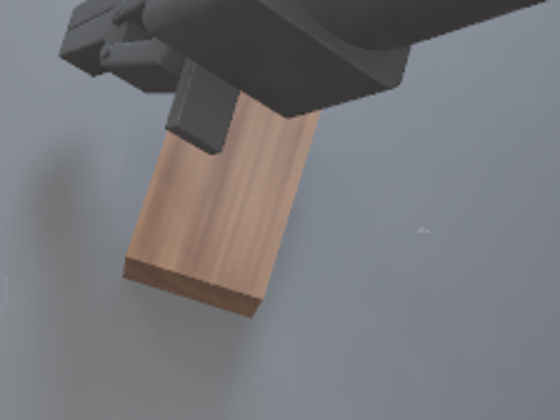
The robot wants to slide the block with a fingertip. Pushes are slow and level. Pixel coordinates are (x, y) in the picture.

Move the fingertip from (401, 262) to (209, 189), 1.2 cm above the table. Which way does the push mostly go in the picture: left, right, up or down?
left

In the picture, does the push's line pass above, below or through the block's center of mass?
Through it

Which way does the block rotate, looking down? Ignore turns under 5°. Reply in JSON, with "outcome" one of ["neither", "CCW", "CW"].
{"outcome": "neither"}
